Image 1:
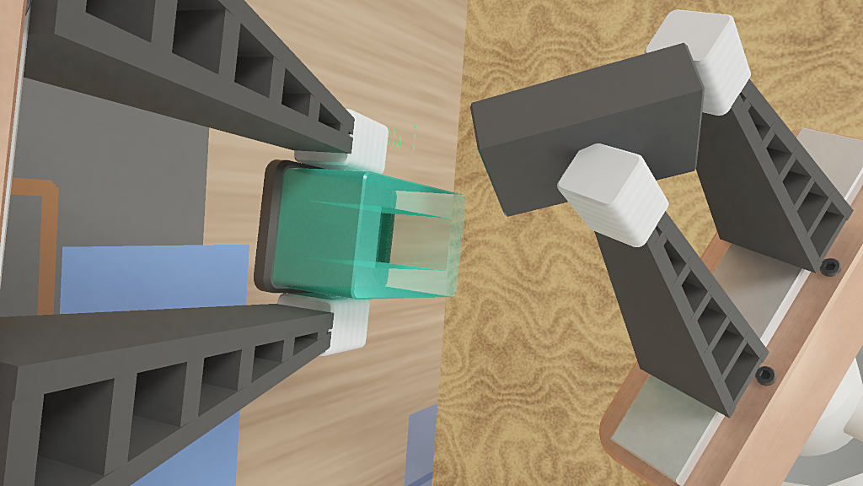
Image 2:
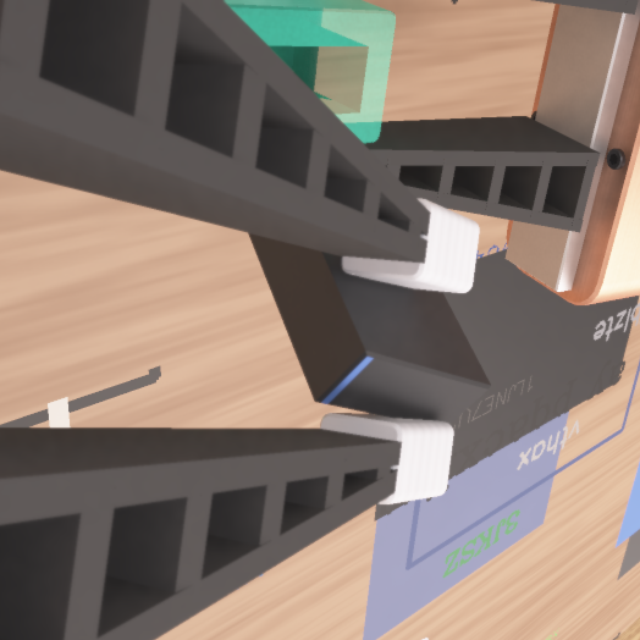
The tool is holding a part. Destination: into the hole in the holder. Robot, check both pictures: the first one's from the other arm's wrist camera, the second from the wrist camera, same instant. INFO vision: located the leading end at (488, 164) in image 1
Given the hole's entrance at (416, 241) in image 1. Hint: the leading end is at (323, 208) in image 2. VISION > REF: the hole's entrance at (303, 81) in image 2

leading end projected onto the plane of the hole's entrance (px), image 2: (274, 181)
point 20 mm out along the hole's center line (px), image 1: (505, 250)
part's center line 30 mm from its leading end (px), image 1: (640, 124)
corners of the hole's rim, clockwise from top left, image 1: (381, 206), (451, 218), (446, 270), (374, 268)
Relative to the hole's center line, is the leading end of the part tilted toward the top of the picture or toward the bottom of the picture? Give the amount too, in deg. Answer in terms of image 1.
down, 18.0°
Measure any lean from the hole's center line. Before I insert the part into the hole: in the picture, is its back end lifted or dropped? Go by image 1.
Lifted
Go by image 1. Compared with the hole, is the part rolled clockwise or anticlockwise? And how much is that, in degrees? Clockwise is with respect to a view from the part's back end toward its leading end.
clockwise, 21.8°
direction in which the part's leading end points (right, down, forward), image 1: [-0.95, 0.23, 0.20]
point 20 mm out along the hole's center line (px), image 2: (388, 120)
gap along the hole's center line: 12 mm
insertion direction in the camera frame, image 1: [-0.85, -0.09, 0.52]
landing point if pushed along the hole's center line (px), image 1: (435, 162)
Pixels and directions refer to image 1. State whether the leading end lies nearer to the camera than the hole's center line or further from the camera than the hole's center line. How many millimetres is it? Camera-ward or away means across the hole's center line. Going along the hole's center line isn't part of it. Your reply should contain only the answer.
further, 5 mm
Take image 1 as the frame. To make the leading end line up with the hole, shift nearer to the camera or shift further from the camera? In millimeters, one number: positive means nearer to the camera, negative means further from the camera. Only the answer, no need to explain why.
5
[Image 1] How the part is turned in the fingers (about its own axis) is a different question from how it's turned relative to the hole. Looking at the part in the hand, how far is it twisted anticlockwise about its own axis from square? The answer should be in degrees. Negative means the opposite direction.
-9.1
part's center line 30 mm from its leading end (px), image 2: (386, 345)
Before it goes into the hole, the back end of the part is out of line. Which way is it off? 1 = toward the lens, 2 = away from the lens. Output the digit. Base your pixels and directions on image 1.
2
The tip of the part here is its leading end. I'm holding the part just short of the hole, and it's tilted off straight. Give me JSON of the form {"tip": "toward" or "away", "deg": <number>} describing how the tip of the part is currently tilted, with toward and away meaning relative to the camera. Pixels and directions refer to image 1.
{"tip": "toward", "deg": 20.5}
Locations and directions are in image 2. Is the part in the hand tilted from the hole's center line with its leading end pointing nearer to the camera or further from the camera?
further
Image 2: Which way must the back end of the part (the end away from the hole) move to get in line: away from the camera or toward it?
Away from the camera
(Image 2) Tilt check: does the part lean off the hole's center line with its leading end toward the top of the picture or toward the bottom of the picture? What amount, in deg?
up, 25.5°
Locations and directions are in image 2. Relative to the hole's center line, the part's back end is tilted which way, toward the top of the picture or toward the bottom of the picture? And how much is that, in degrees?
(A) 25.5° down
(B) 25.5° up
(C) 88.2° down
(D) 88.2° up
A
